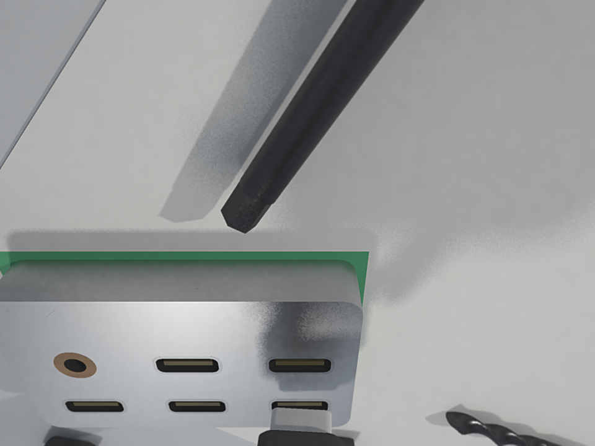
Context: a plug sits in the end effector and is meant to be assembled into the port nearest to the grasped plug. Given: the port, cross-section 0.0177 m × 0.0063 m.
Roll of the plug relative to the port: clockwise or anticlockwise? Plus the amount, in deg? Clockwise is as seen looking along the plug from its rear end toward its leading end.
0°
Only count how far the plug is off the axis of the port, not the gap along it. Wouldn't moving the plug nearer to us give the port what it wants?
No
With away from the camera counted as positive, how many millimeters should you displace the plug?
7 mm
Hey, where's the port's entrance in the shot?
[299, 406]
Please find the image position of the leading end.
[301, 414]
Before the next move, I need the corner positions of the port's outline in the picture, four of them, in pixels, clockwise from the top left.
[271, 400], [328, 400], [327, 412], [271, 412]
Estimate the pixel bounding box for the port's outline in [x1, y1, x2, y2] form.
[271, 400, 328, 412]
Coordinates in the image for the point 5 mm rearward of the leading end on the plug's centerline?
[300, 430]
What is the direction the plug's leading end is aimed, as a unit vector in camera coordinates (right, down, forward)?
[0.06, -0.58, 0.81]
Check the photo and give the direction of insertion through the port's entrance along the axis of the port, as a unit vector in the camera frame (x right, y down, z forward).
[0.00, -0.58, 0.81]
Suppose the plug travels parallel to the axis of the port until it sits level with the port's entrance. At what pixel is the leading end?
[301, 393]
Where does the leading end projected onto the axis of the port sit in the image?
[299, 426]
